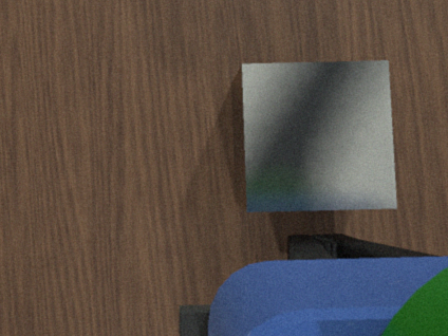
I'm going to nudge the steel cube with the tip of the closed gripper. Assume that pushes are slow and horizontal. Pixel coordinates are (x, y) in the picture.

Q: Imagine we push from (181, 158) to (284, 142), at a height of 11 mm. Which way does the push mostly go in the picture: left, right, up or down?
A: right

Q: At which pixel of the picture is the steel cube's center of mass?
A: (304, 138)

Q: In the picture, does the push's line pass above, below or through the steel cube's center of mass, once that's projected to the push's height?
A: Through it

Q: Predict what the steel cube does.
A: It slides along with almost no turn.
